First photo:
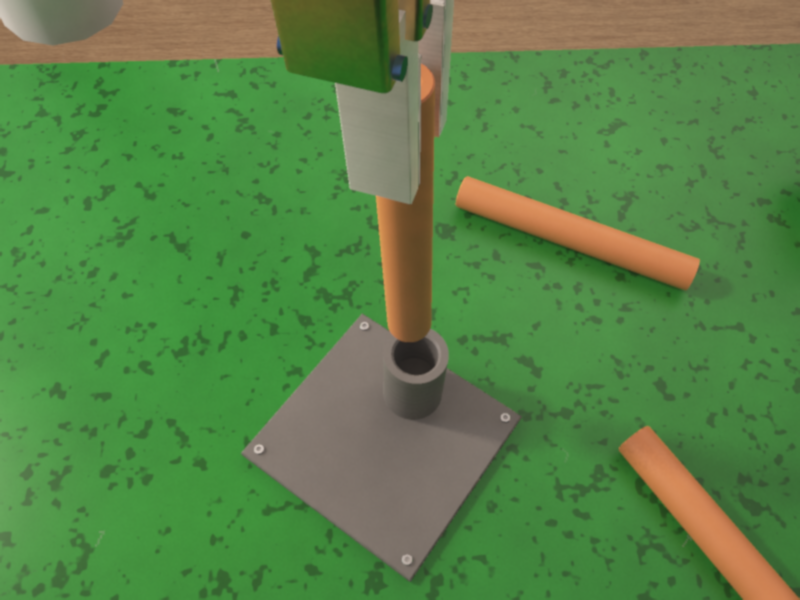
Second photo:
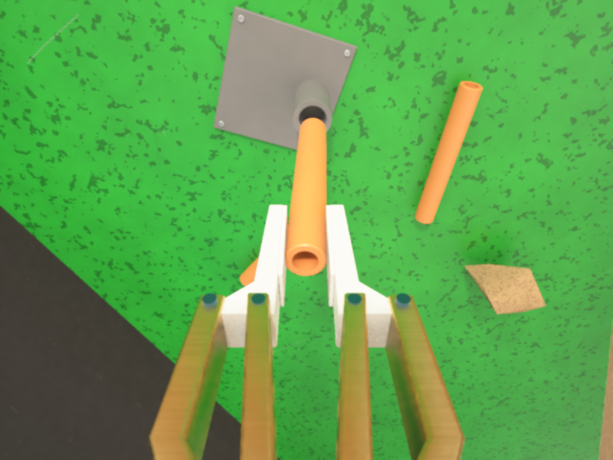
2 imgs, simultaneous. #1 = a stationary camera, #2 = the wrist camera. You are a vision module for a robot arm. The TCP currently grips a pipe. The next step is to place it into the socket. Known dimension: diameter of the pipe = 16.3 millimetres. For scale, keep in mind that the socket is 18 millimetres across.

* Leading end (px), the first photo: (409, 322)
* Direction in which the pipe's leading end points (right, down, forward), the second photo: [0.04, -0.61, 0.79]
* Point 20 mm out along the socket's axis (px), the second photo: (312, 133)
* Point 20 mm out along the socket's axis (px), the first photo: (418, 329)

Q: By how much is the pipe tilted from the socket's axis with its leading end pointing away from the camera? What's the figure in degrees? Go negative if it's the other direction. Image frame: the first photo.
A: 1

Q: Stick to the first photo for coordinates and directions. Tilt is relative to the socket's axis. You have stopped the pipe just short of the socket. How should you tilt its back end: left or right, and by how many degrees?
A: Right, 3°

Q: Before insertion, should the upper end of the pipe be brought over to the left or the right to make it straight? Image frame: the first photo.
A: right
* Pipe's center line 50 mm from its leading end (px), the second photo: (310, 170)
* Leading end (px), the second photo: (312, 130)
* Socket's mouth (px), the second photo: (312, 119)
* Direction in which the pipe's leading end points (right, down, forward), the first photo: [0.03, 0.50, 0.87]
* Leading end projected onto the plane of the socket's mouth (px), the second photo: (312, 114)
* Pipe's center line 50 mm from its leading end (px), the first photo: (406, 248)
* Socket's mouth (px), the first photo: (416, 353)
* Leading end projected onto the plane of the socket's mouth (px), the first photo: (407, 351)
